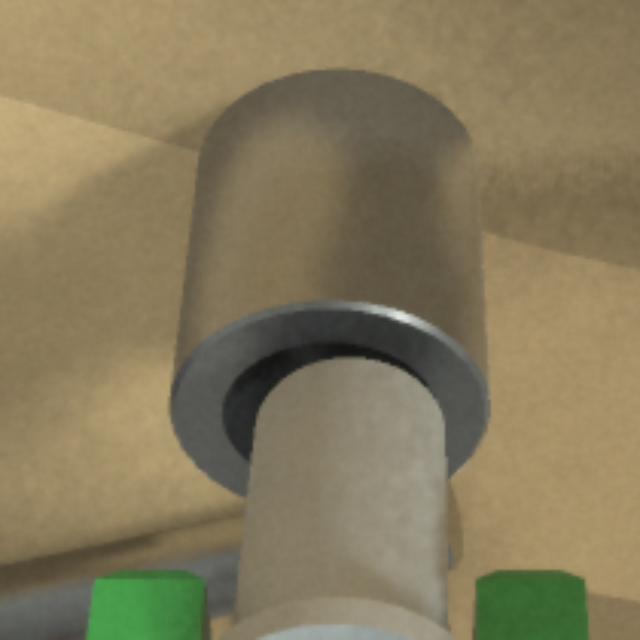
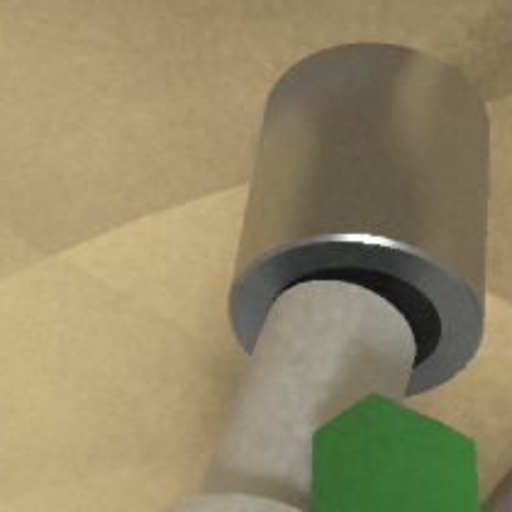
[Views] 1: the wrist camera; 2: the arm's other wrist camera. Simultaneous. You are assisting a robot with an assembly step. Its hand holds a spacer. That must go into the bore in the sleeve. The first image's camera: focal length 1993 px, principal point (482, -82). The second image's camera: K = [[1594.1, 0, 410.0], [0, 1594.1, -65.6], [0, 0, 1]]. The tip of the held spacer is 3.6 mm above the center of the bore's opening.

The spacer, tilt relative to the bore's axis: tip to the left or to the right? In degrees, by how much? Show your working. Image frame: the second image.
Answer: Tip at (340, 338)
10 mm back along its center line: (310, 428)
If it were straight, that would be at (328, 440)
The difference has a component of 19.4 px to the left
At about 12.64 px/mm, that's 19.4 / 12.64 = 1.5 mm
Its tail end leans asin(1.5 / 10) = 9° that way, so its tip points to the right
So: right, 9 degrees
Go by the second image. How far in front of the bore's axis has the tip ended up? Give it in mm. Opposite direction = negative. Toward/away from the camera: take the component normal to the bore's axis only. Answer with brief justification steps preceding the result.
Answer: The second image: tip at (340, 338), bore at (354, 325)
The first image: tip at (350, 434), bore at (330, 416)
Let g be the gap along the axis, d the offset away from the second image's camera, and s the offset to the right in the second image
s ≈ -1.1 mm
In the second image it looks 1.2 mm out along the axis: 0.78 g + 0.62 d = 1.2
In the first image it looks 1.4 mm across the axis (right is positive): -0.79 d + 0.61 s = 1.4
Solving: g = 3.6 mm, d = -2.6 mm
So: 2.6
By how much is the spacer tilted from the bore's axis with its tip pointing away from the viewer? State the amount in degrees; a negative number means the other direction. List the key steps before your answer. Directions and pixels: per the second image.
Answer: Tip at (340, 338)
10 mm back along its center line: (310, 428)
If it were straight, that would be at (328, 440)
The difference has a component of 7.4 px toward the viewer
At about 7.54 px/mm, that's 7.4 / 7.54 = 1.0 mm
Its tail end leans asin(1.0 / 10) = 6° that way, so its tip points away from the viewer
So: 6
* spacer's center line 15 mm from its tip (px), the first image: (342, 596)
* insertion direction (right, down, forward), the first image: [-0.03, -0.58, 0.81]
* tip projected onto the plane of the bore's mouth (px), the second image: (344, 304)
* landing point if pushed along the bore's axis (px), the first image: (351, 393)
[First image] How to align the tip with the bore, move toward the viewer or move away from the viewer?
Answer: away
